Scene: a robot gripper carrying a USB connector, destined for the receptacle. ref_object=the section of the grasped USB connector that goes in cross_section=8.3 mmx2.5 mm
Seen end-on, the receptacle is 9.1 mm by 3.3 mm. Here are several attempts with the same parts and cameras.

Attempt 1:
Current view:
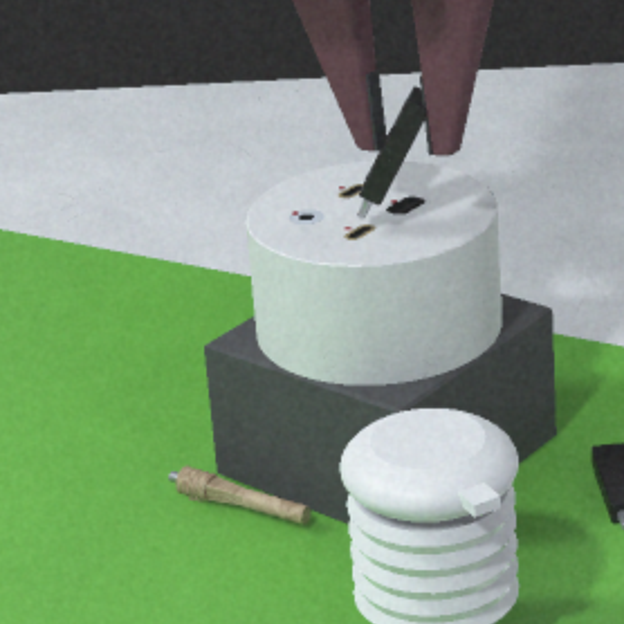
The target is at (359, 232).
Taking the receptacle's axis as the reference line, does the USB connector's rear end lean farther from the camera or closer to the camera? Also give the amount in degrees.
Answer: closer, 9°
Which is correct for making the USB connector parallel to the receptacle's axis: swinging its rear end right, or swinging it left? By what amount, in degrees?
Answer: left, 27°
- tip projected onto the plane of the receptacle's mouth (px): (363, 230)
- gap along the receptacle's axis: 5.9 mm

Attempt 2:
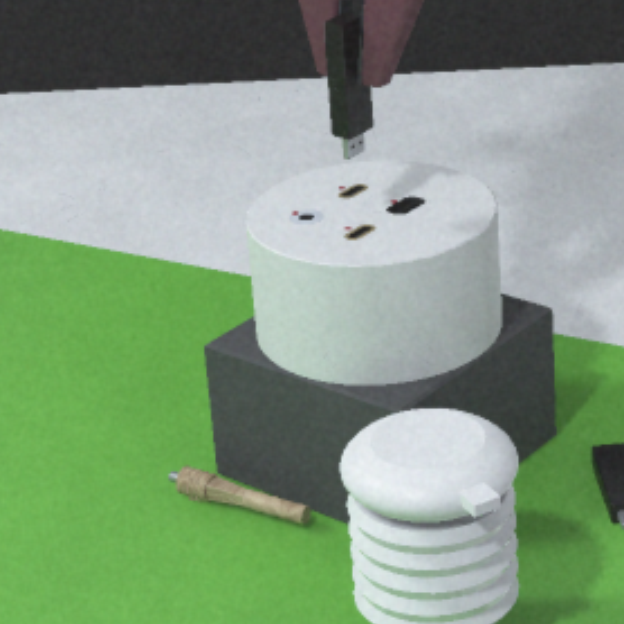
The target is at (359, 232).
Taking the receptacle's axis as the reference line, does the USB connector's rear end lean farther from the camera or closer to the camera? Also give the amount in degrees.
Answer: 0°
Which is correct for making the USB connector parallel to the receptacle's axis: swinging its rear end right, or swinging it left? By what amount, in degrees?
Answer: 0°
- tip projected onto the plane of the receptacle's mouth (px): (359, 232)
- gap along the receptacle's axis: 24.5 mm

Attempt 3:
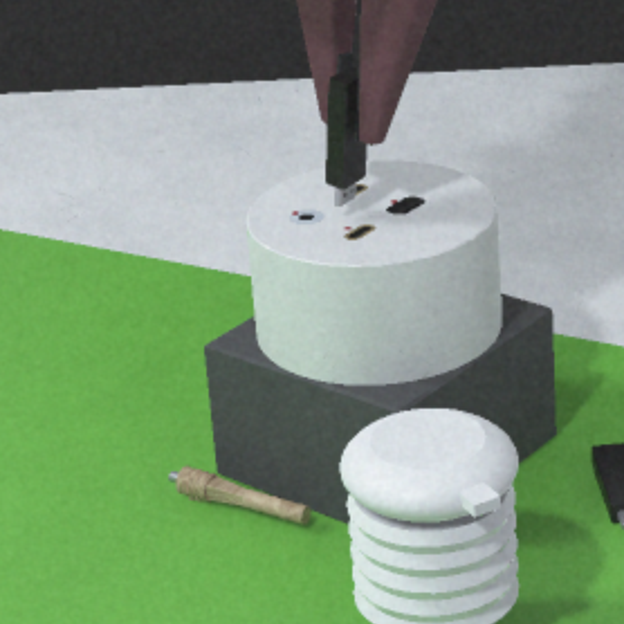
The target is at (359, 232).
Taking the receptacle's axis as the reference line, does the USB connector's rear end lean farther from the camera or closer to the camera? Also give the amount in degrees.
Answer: closer, 5°
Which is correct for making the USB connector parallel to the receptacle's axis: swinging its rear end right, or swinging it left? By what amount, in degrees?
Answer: left, 5°
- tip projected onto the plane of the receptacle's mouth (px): (346, 217)
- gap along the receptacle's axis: 5.2 mm

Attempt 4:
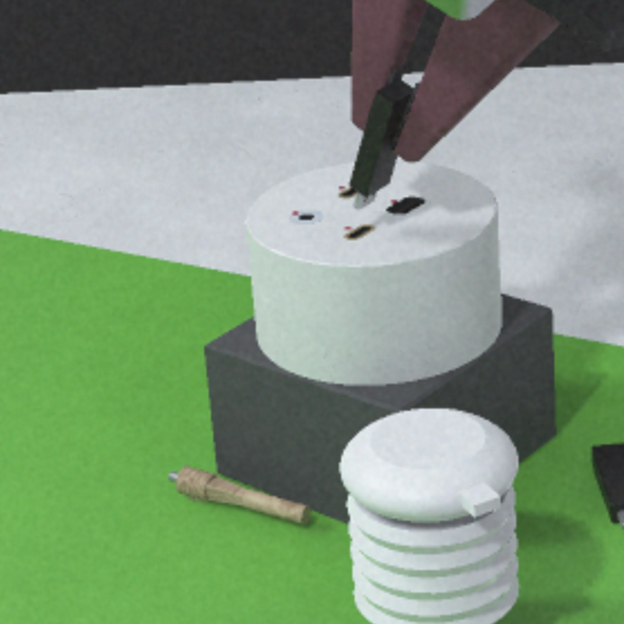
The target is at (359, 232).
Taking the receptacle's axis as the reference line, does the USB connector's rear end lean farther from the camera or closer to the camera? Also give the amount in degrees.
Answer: closer, 16°
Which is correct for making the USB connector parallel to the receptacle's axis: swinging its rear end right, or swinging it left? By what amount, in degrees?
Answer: left, 16°
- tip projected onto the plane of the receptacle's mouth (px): (365, 234)
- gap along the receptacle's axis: 9.7 mm

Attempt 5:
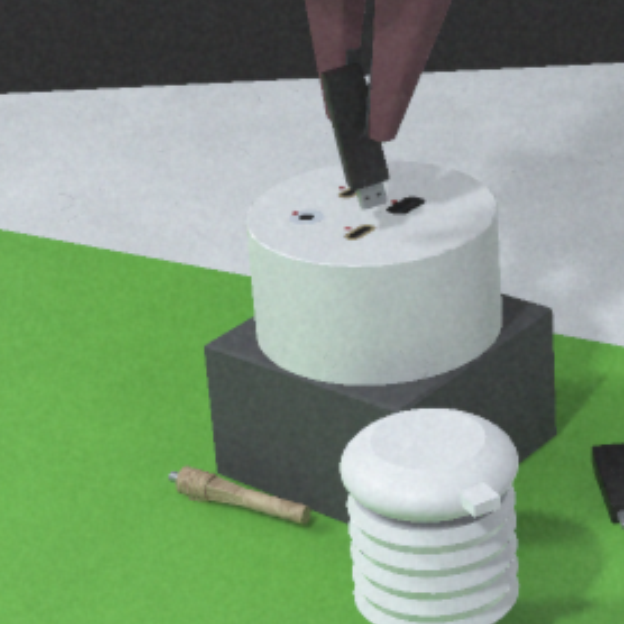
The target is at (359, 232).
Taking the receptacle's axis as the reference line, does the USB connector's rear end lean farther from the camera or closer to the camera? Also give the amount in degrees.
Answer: farther, 7°
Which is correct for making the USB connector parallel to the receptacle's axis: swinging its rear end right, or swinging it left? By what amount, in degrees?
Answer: right, 9°
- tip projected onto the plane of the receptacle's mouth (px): (376, 240)
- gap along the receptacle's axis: 10.8 mm

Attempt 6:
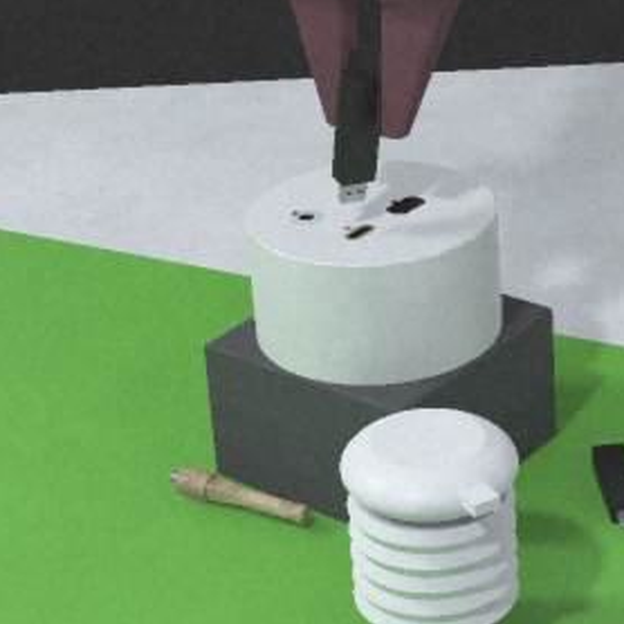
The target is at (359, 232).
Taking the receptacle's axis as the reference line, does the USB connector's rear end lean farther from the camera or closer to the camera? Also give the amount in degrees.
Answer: closer, 4°
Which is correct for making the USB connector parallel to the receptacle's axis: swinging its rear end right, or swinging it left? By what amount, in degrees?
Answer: left, 8°
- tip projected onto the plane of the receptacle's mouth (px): (354, 231)
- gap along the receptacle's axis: 9.7 mm

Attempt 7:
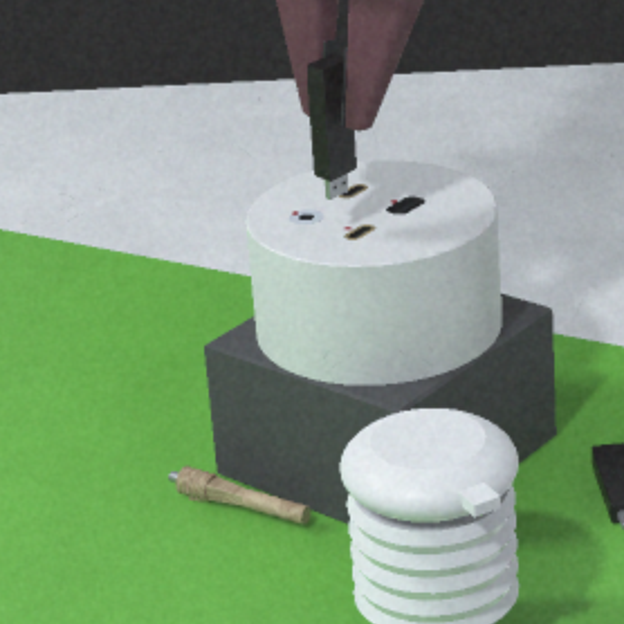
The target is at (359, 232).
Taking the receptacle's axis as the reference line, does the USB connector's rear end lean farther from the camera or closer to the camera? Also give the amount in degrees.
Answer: closer, 2°
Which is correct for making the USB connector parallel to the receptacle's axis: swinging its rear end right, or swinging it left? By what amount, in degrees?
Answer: 0°
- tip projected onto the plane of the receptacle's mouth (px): (340, 237)
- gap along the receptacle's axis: 13.4 mm
